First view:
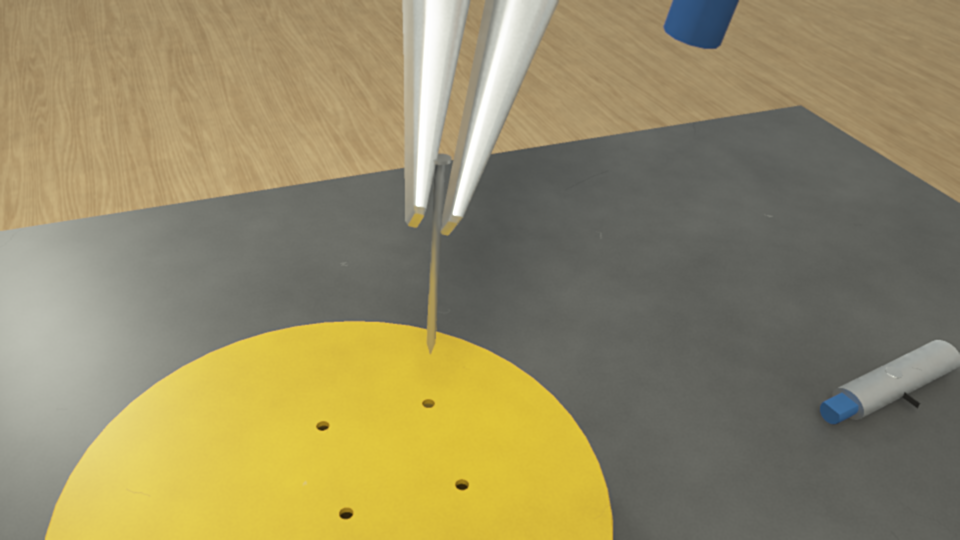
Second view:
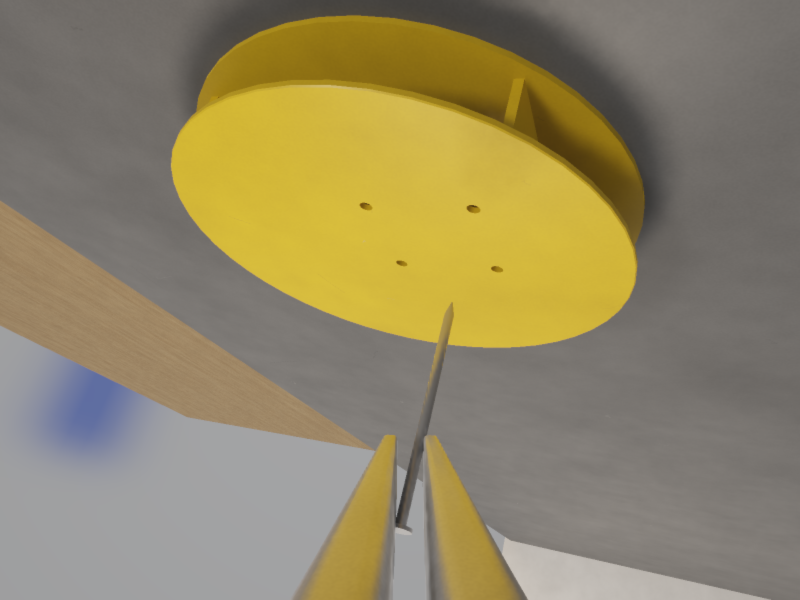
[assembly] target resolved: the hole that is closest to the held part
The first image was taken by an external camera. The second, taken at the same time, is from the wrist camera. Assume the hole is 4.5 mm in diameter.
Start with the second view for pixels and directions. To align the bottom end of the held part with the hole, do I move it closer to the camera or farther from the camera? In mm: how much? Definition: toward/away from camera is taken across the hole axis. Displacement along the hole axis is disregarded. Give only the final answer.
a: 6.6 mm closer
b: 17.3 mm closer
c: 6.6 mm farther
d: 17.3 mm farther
a

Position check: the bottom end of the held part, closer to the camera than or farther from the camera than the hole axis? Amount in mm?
farther, 6.6 mm

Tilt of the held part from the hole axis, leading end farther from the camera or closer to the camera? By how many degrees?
farther, 7.5°

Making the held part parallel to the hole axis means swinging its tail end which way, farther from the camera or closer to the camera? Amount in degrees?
farther, 7.5°

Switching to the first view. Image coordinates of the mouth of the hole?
(428,403)

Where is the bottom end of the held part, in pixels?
(430,354)

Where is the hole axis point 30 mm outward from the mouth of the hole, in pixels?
(430,338)

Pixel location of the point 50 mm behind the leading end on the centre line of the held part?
(437,212)

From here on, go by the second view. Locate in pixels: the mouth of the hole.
(473,209)

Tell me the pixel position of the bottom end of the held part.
(452,302)

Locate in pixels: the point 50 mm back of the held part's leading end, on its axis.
(414,463)

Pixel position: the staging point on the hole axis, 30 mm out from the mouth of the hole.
(452,295)

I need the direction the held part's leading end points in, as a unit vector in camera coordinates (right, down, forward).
[0.23, -0.83, 0.51]

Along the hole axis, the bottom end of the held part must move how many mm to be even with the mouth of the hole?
29.2 mm

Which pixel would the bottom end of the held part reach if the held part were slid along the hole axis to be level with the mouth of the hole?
(472,220)

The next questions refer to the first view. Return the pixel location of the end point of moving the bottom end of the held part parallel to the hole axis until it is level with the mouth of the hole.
(428,417)

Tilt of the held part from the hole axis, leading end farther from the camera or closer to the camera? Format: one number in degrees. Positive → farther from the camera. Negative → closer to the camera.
-7.5
